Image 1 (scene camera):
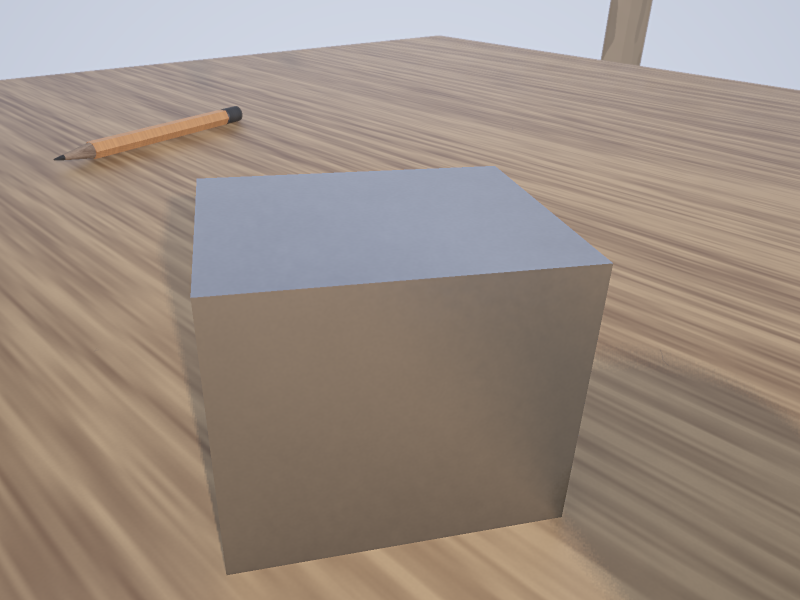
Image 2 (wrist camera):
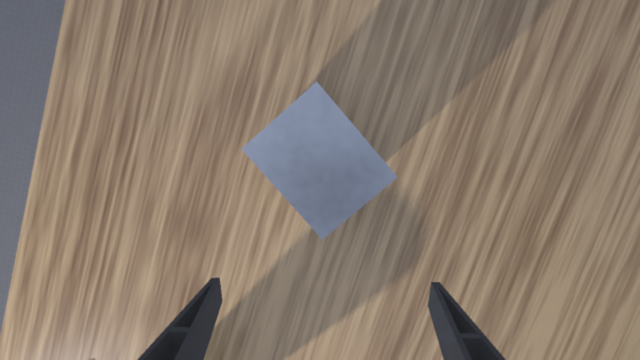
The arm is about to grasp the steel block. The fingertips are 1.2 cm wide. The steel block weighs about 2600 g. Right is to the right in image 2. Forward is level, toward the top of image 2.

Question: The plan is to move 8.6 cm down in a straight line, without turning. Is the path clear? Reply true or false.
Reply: true
